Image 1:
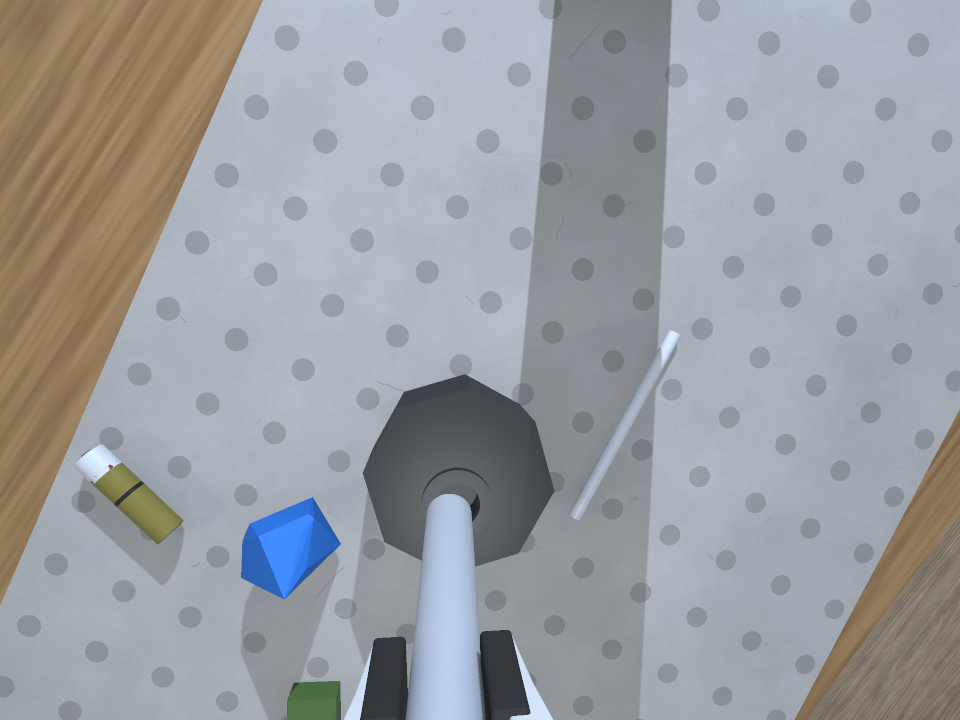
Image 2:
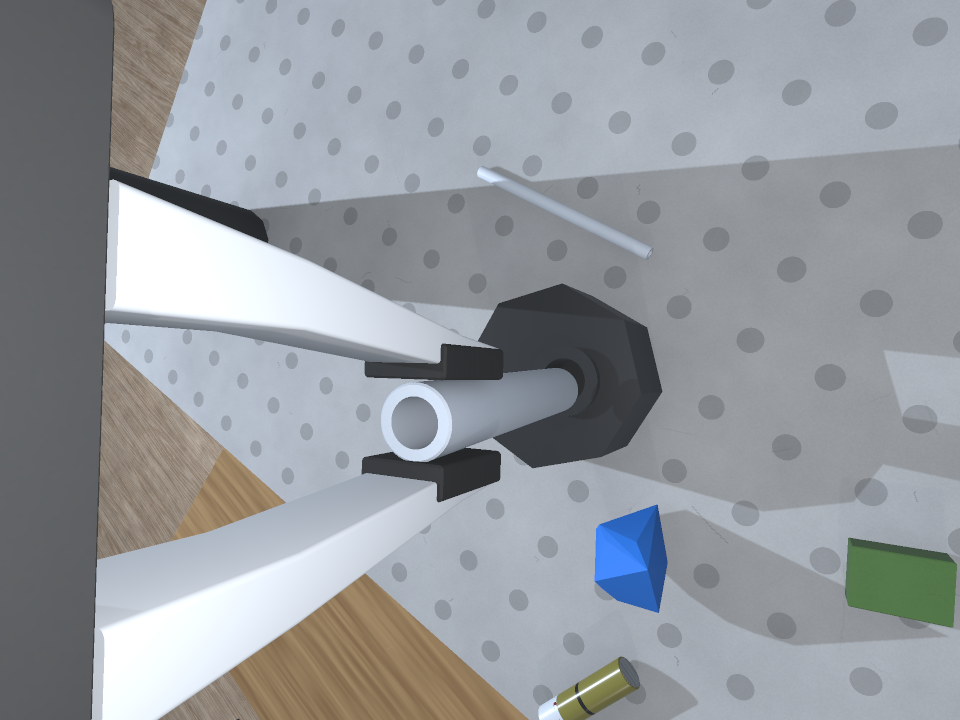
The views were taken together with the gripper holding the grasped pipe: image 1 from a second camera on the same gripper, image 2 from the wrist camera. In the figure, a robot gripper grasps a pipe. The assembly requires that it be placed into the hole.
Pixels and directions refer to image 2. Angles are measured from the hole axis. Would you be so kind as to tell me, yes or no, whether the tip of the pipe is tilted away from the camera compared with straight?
Yes
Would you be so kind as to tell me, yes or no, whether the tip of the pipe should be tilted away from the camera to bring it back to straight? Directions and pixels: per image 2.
No
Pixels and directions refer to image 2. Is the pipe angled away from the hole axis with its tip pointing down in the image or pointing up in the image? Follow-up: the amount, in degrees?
up, 3°
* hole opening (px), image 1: (457, 505)
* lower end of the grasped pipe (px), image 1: (449, 514)
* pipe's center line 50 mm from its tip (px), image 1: (447, 588)
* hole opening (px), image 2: (562, 380)
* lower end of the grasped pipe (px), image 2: (556, 390)
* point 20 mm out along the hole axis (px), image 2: (544, 381)
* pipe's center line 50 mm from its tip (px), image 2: (513, 399)
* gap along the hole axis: 9.1 mm
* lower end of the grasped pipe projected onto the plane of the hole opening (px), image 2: (564, 389)
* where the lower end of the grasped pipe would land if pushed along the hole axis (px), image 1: (448, 506)
